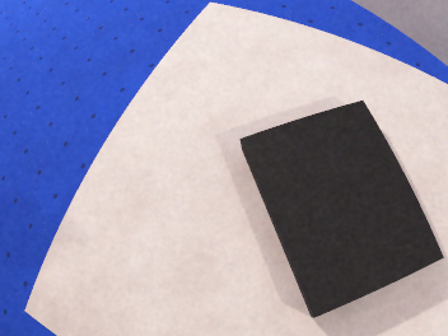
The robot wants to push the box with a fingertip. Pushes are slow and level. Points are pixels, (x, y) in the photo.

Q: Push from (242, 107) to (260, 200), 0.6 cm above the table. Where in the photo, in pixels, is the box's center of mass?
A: (341, 199)

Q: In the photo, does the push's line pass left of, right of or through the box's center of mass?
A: Left of it

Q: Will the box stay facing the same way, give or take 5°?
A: No
